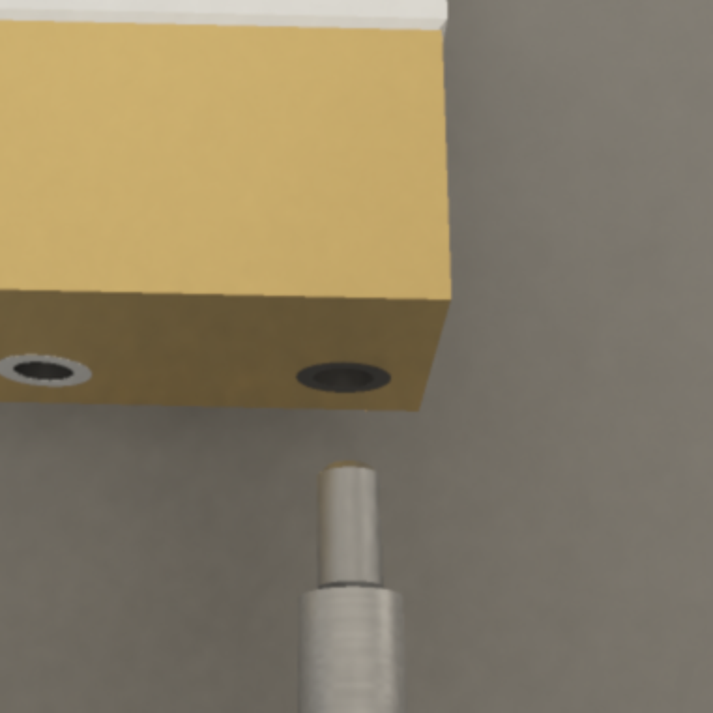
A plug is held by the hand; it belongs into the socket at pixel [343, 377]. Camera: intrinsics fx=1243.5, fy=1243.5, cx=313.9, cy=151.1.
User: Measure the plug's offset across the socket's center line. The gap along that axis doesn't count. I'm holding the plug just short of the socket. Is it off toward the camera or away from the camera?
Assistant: It's off toward the camera.
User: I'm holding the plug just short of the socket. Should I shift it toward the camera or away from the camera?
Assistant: I should shift it away from the camera.
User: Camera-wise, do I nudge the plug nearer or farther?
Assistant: farther
